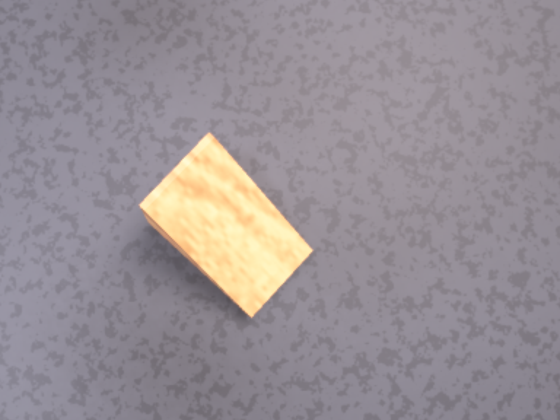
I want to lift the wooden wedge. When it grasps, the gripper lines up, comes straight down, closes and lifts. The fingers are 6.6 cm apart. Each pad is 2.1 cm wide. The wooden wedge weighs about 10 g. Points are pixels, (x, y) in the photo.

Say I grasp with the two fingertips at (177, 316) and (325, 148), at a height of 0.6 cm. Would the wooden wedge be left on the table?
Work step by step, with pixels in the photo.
Way in: clear.
The fingers overlap it by 1.3 cm from their tips.
Width at the pads: 2.7 cm
Once gripped, the pads press on it head-on.
Weight: about 10 g
Center of mass: (216, 219), 0.9 cm horizontally from the middle of where it's gripped
The pads can hold that.
Answer: No.
